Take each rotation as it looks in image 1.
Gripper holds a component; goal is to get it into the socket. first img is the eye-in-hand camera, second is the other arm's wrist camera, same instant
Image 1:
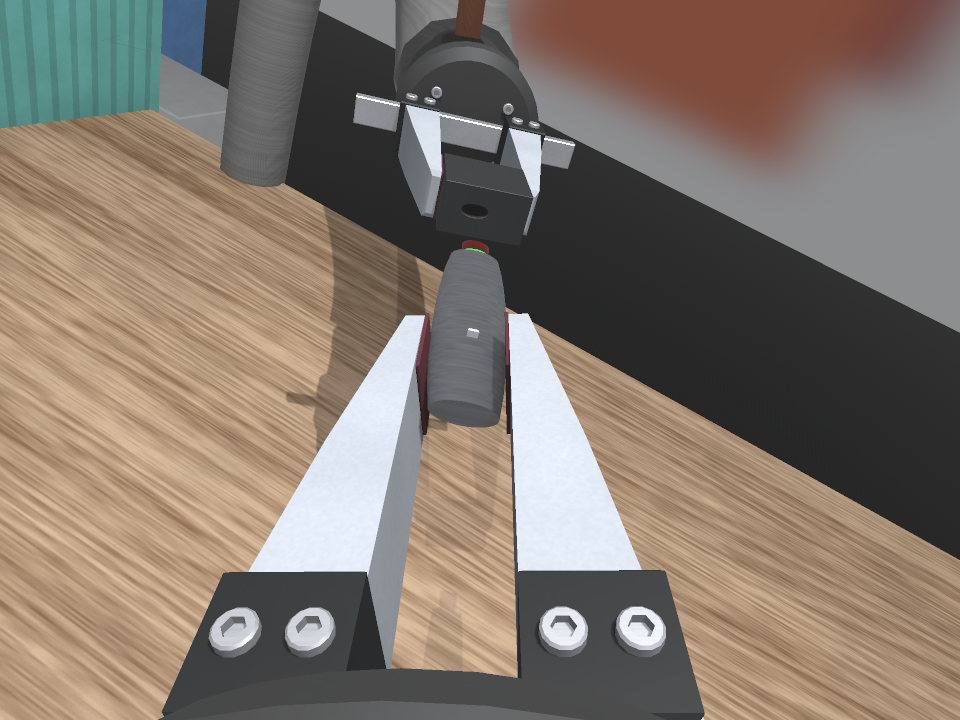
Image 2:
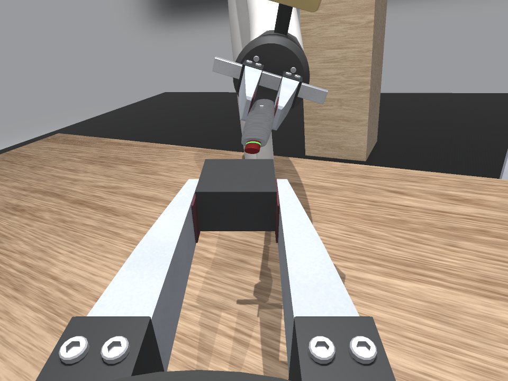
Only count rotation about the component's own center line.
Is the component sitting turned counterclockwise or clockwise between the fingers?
Clockwise

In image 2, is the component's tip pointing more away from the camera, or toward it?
Toward

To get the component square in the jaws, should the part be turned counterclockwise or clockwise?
Counterclockwise
